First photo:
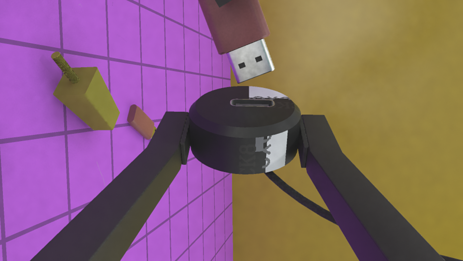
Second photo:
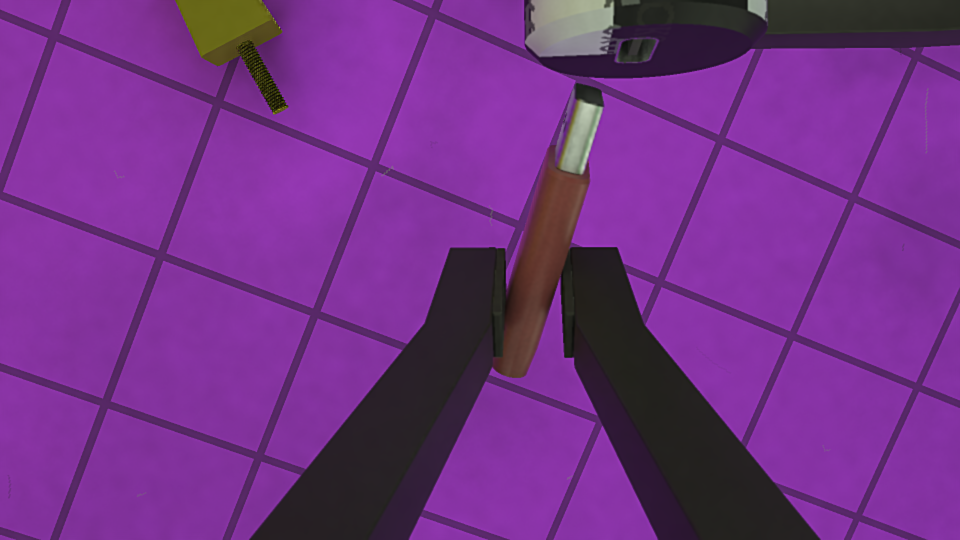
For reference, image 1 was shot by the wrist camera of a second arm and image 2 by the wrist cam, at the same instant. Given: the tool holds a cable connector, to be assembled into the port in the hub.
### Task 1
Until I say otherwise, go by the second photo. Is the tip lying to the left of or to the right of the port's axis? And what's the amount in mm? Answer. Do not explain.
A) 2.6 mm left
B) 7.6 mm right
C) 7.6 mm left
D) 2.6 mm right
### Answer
C

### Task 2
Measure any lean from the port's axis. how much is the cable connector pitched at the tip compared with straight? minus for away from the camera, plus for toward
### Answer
+22°

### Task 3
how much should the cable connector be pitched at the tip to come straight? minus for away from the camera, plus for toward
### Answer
-22°

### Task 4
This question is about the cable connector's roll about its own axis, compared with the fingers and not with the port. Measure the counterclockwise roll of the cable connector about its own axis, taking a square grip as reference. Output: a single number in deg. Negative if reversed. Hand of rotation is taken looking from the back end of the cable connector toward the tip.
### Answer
+2

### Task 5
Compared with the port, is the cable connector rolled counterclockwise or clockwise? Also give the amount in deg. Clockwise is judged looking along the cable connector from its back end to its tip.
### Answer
clockwise, 2°

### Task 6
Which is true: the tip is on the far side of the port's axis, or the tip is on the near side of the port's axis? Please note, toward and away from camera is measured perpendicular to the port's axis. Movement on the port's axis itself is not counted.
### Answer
near side

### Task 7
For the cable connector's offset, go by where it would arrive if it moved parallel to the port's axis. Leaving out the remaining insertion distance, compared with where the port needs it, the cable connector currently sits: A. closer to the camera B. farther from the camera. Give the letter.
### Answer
A

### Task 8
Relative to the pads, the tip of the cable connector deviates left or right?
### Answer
right

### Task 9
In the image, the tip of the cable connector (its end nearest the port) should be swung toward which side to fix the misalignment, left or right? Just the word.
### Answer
left

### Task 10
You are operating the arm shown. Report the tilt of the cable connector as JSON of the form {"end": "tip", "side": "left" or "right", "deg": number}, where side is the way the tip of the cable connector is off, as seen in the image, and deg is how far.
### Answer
{"end": "tip", "side": "right", "deg": 18}
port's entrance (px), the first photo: (252, 102)
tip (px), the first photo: (256, 76)
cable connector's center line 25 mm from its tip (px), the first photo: (231, 10)
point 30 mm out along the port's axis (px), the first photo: (255, 16)
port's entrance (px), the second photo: (635, 50)
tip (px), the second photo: (589, 93)
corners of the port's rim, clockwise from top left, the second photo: (622, 39), (658, 37), (647, 61), (615, 62)
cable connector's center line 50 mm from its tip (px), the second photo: (512, 349)
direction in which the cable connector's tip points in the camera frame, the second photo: [0.24, -0.88, -0.41]
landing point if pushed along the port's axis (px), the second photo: (588, 50)
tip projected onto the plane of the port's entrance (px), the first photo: (255, 94)
